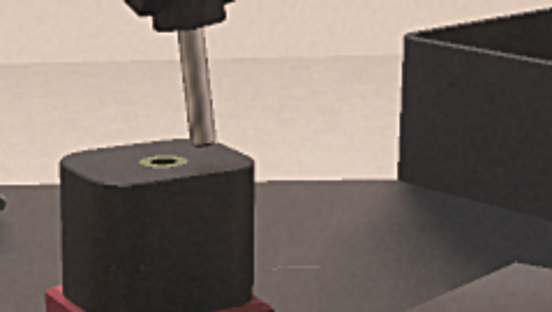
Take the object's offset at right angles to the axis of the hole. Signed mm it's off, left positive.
-6 mm
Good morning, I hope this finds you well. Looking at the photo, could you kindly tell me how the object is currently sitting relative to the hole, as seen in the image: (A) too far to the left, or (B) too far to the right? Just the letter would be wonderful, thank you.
B
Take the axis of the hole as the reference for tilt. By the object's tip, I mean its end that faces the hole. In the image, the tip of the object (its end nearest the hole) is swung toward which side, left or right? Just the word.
right
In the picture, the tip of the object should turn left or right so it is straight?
left
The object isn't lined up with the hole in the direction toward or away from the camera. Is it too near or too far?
Too near
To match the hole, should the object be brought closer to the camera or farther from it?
Farther
